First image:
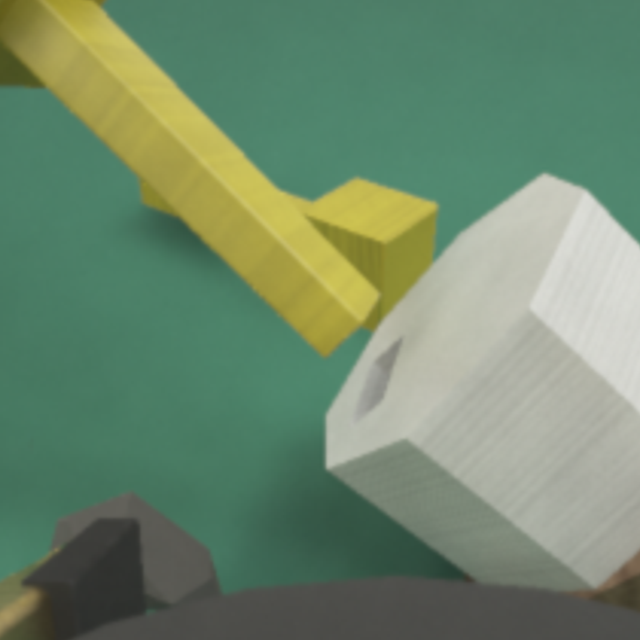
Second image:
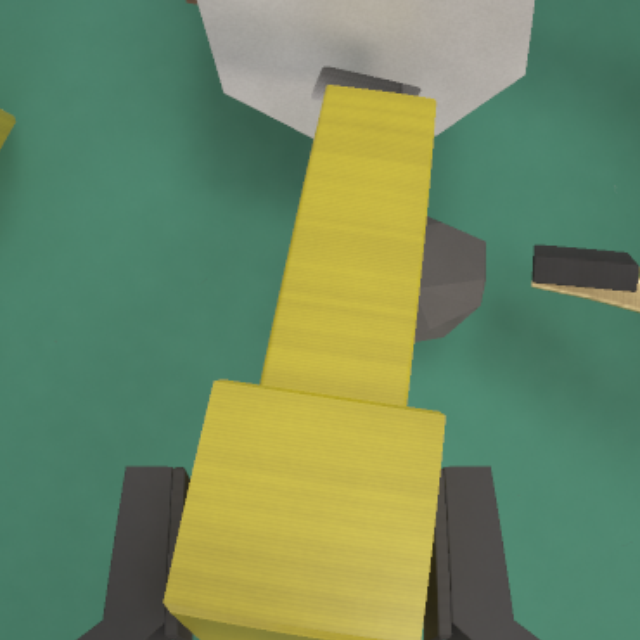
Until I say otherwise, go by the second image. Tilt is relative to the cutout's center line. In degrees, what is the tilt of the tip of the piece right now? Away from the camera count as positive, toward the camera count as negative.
+4°
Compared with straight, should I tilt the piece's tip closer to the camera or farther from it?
Closer to the camera.
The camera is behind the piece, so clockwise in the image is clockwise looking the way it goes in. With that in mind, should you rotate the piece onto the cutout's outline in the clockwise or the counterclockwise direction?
Rotate it in the clockwise direction.
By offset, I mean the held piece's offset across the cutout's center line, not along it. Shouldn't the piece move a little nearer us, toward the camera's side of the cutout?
No
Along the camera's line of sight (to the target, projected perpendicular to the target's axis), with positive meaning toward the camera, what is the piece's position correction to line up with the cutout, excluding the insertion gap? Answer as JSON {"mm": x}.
{"mm": -6.6}
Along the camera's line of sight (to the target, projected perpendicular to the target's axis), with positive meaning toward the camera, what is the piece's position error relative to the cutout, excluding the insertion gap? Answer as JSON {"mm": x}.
{"mm": 6.6}
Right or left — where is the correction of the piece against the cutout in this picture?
Left
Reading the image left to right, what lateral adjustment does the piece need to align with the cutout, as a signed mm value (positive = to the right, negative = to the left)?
-3.0 mm
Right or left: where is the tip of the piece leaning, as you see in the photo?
right
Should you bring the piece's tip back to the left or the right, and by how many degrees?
The left, 9°
